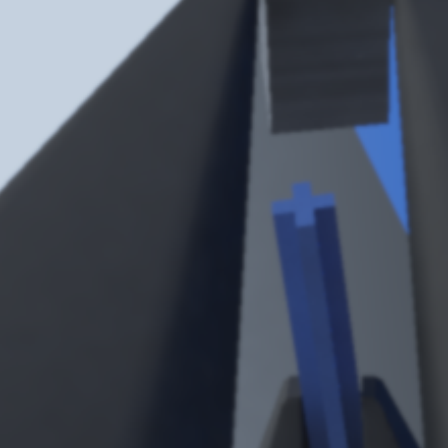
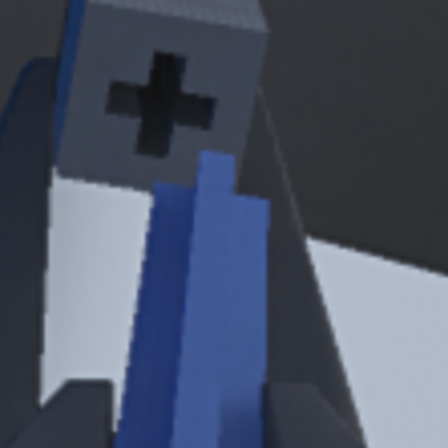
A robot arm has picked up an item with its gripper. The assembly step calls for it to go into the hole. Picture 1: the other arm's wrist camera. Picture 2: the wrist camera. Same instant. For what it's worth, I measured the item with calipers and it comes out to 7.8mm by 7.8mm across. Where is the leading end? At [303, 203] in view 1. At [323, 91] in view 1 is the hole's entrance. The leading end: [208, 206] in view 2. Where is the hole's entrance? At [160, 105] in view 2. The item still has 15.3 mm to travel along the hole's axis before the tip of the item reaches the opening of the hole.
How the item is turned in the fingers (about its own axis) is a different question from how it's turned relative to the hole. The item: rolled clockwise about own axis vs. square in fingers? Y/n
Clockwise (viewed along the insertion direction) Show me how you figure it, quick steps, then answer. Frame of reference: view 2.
Across its leading end, its midline runs from [152, 196] to [264, 215]
Square in the fingers, that would run from [151, 204] to [265, 207]
So it's rolled about 9° clockwise
=> Yes

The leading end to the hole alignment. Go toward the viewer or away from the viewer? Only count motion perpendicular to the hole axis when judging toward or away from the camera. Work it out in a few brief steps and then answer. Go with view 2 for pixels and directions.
View 2: leading end at [208, 206], hole at [160, 105]
View 1: leading end at [303, 203], hole at [323, 91]
Let g be the gap along the axis, d the offset away from view 2's camera, and s the offset to the right in view 2
s ≈ 2.0 mm
In view 2 it looks 7.3 mm out along the axis: 0.28 g + 0.96 d - 0.02 s = 7.3
In view 1 it looks 13.6 mm out along the axis: 0.78 g + 0.6 d - 0.16 s = 13.6
Solving: g = 15.4 mm, d = 3.1 mm
=> Toward

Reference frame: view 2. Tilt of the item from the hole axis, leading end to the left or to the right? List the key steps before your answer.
Leading end at [208, 206]
30 mm back along its center line: [192, 397]
If it were straight, that would be at [244, 378]
The difference has a component of 54.4 px to the left
At about 17.94 px/mm, that's 54.4 / 17.94 = 3.0 mm
Its rear end leans asin(3.0 / 30) = 6° that way, so its leading end points to the right
=> Right

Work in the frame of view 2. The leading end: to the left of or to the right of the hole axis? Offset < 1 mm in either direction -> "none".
Right

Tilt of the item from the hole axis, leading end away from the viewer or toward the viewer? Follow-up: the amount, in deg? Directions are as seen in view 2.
Toward, 1 degree
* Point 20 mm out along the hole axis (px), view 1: [325, 216]
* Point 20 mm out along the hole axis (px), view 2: [174, 189]
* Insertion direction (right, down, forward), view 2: [-0.02, -0.32, 0.95]
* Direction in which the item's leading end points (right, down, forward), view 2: [0.08, -0.35, 0.93]
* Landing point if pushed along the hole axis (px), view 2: [194, 141]
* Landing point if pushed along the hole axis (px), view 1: [300, 106]
